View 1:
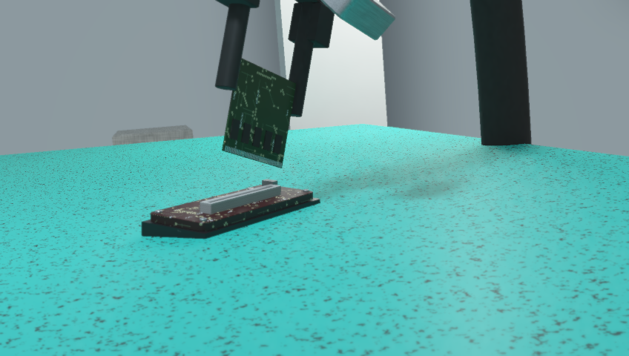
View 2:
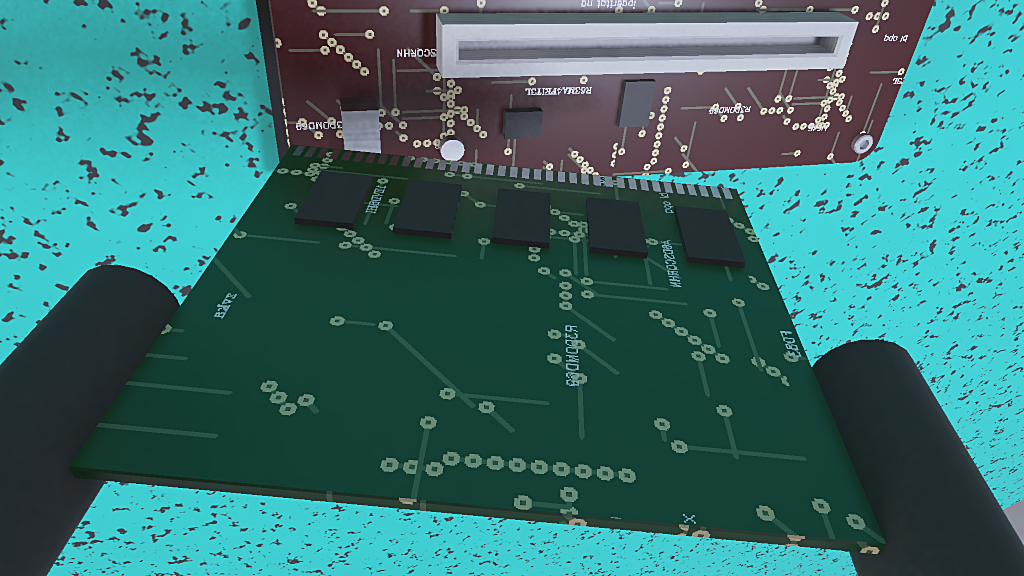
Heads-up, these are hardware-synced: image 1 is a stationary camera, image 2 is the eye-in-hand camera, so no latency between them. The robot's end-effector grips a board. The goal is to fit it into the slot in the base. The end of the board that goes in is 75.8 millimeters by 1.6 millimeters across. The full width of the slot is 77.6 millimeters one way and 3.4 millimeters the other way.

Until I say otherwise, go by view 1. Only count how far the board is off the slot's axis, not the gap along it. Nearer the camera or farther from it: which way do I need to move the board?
Nearer the camera.
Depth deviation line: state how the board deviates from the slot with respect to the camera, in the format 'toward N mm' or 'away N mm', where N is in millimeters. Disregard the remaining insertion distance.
away 35 mm
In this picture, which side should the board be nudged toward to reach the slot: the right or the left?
It should be nudged toward the left.
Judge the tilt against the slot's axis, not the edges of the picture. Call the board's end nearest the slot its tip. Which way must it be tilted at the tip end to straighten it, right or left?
right
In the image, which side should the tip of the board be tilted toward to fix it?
Right
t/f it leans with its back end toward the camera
false
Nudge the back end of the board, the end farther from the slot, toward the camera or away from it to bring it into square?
Toward the camera
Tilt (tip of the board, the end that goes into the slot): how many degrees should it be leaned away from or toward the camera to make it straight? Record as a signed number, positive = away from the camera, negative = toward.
14°
